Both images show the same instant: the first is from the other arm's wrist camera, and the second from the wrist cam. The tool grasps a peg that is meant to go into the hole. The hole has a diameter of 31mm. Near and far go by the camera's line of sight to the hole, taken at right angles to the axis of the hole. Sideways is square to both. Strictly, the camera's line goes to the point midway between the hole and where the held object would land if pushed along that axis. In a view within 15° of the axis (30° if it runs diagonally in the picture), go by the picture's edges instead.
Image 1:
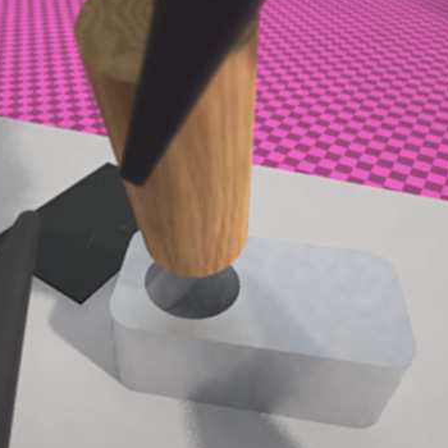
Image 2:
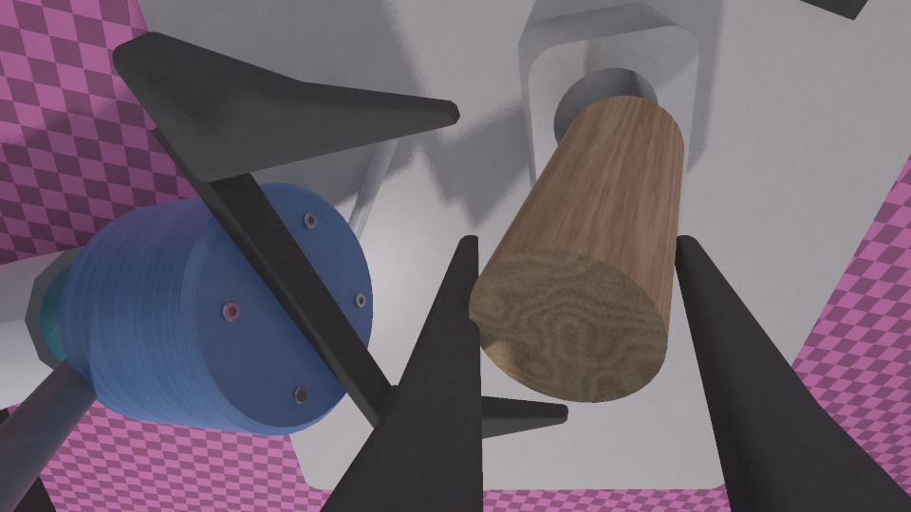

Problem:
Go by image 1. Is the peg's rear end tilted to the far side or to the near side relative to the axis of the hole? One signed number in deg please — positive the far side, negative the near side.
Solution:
-21

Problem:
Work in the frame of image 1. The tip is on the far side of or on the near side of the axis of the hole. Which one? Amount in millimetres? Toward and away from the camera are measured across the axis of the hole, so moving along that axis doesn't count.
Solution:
Near side, 1 mm

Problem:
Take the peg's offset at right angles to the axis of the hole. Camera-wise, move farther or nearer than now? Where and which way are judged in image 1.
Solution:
Farther

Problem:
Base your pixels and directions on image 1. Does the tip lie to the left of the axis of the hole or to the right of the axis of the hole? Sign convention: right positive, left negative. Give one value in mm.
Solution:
0

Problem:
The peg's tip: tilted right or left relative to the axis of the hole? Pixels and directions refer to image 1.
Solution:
Right

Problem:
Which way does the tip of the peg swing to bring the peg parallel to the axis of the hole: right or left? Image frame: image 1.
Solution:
Left
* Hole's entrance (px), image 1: (192, 281)
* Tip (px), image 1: (194, 229)
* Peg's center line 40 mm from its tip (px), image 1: (182, 140)
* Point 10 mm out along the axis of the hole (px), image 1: (193, 259)
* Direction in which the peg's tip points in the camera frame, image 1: [0.13, 0.48, 0.87]
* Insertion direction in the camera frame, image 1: [-0.01, 0.76, 0.65]
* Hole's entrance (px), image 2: (605, 120)
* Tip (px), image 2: (621, 153)
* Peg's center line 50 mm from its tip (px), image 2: (586, 256)
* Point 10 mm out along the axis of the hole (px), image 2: (613, 133)
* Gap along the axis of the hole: 23 mm
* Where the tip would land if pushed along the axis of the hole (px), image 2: (601, 120)
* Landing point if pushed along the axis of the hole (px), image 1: (191, 284)
